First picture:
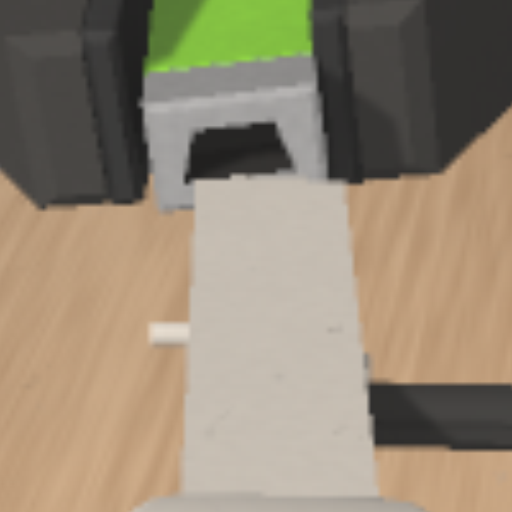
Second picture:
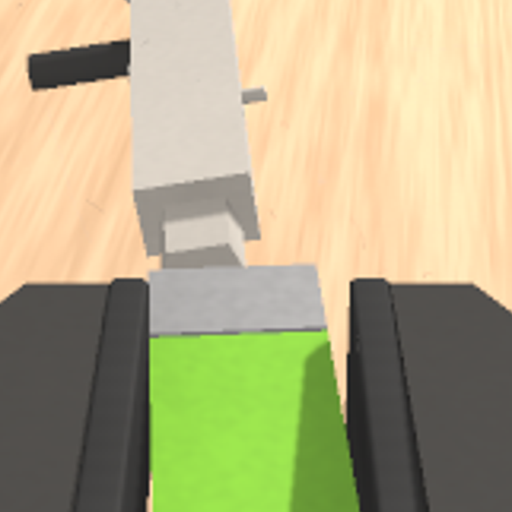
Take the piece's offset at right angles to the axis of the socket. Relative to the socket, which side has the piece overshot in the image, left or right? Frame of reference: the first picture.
Right

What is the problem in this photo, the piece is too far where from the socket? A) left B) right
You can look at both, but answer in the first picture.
B

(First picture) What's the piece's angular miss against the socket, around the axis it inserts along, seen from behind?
9 degrees clockwise

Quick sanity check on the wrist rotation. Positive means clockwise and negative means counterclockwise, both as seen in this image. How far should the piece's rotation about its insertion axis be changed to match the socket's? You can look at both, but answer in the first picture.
-9°

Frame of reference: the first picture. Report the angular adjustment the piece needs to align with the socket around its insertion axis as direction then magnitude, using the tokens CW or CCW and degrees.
CCW 9
